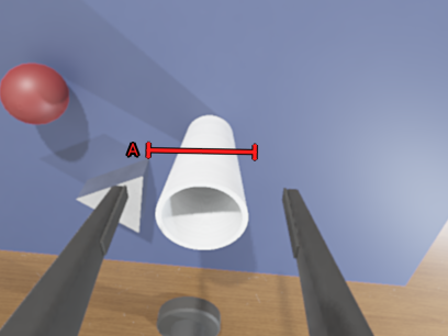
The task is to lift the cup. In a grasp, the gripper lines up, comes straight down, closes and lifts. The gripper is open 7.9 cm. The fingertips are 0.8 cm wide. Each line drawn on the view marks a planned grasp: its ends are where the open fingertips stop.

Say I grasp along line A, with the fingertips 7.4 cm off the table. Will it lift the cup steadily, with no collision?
No.
